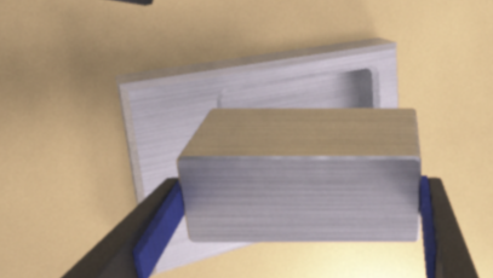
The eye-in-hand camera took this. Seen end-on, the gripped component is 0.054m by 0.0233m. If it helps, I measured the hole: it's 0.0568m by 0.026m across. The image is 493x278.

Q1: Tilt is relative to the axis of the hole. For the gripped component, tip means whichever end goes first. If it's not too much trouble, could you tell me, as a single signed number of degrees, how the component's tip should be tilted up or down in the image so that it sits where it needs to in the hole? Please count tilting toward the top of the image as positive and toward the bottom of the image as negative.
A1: -9°
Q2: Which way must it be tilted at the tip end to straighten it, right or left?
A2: left
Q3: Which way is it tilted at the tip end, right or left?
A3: right
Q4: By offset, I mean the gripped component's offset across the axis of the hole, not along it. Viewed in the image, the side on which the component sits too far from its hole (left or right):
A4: Left
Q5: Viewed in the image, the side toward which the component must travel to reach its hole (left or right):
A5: Right
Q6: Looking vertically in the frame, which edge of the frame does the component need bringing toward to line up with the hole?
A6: The bottom edge
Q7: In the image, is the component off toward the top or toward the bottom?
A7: Top
